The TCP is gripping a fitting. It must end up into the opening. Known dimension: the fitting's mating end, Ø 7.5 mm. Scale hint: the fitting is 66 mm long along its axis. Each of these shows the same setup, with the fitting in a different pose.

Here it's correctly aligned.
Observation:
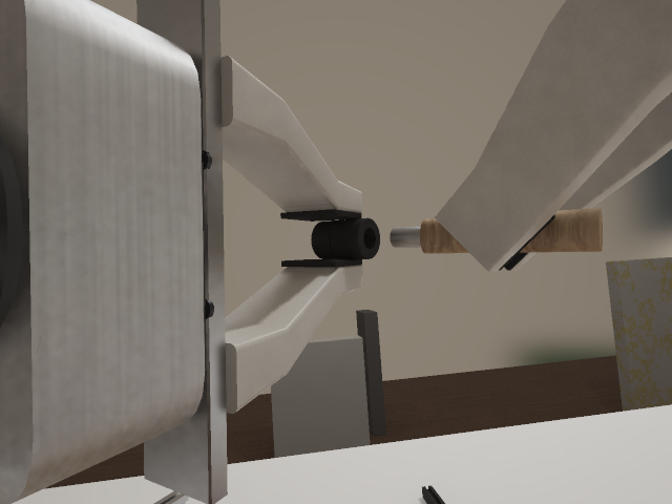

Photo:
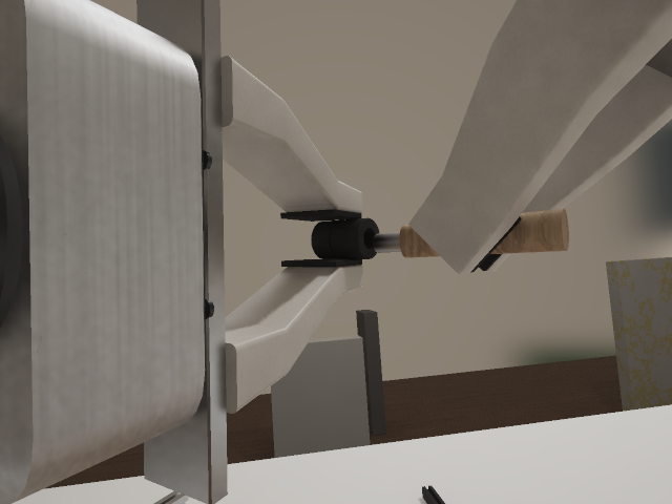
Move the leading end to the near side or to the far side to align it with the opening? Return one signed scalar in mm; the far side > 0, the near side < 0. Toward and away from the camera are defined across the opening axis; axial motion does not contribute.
-1.4

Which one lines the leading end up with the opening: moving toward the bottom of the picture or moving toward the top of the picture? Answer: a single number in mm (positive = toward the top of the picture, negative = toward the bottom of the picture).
+2.0

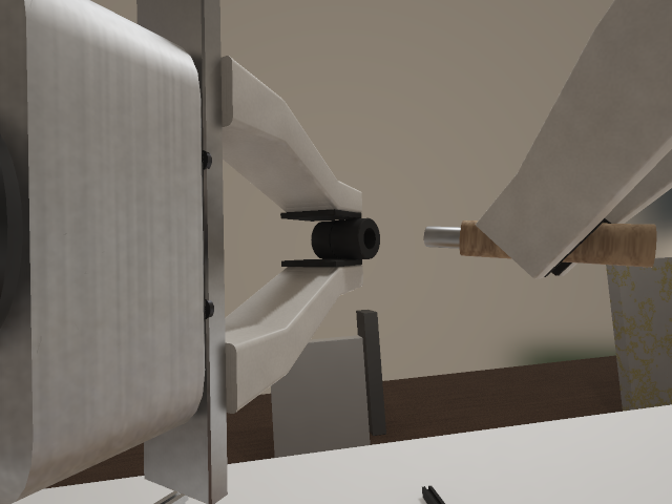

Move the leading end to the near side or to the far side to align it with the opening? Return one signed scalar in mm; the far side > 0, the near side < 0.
-1.4

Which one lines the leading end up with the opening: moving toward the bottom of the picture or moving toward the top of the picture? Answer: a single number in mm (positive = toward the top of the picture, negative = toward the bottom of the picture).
0.0

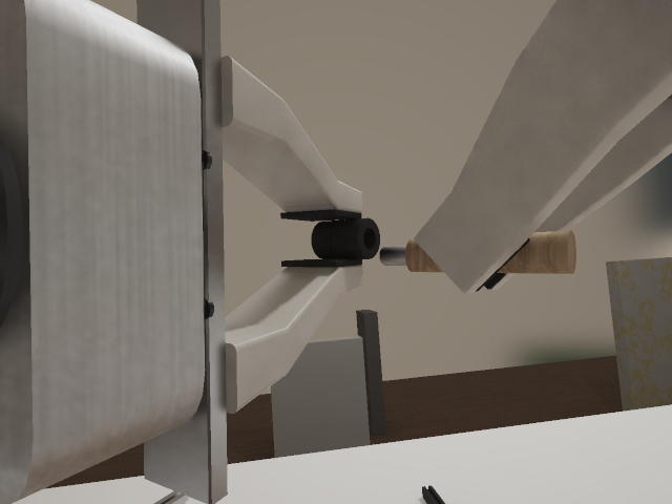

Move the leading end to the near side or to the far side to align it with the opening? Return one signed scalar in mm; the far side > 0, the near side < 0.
-3.0

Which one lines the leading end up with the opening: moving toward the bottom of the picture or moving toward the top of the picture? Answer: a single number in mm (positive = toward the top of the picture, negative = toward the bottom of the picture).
+6.9

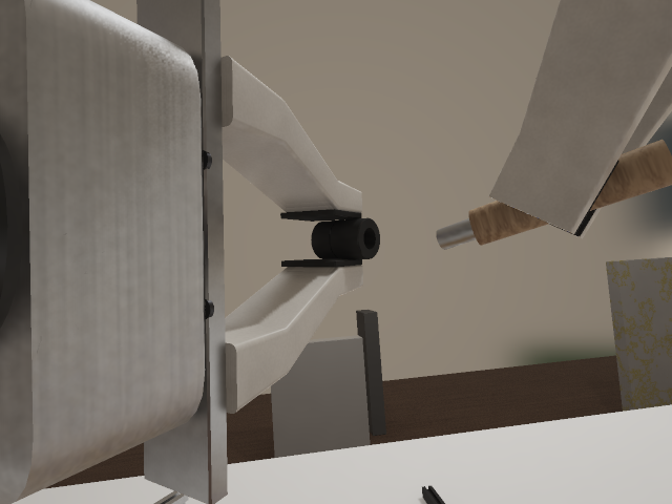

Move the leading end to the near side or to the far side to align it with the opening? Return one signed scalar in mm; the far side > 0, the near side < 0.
+0.1

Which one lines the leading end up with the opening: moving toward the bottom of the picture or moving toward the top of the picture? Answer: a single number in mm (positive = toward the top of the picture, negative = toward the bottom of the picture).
+1.4

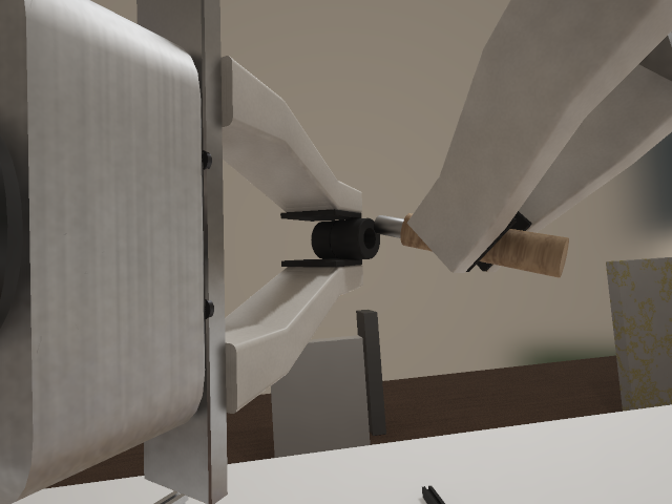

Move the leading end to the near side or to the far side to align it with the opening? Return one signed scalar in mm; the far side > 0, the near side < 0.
-2.6

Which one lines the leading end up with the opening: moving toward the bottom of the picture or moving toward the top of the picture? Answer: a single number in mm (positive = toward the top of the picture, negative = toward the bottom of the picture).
-5.4

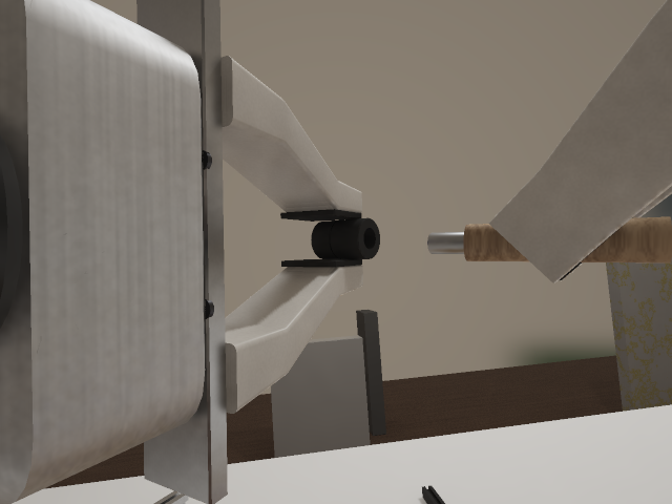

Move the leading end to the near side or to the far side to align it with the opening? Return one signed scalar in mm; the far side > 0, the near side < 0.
+1.3

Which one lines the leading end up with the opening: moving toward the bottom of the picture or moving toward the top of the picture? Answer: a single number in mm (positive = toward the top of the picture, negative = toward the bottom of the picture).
+2.5

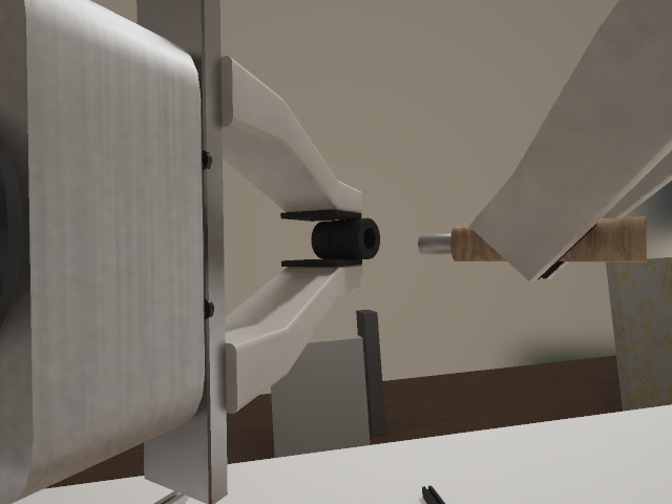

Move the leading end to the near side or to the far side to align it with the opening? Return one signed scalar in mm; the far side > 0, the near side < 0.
-2.8

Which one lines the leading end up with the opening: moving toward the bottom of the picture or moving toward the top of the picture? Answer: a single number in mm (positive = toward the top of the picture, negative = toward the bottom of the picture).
+2.9
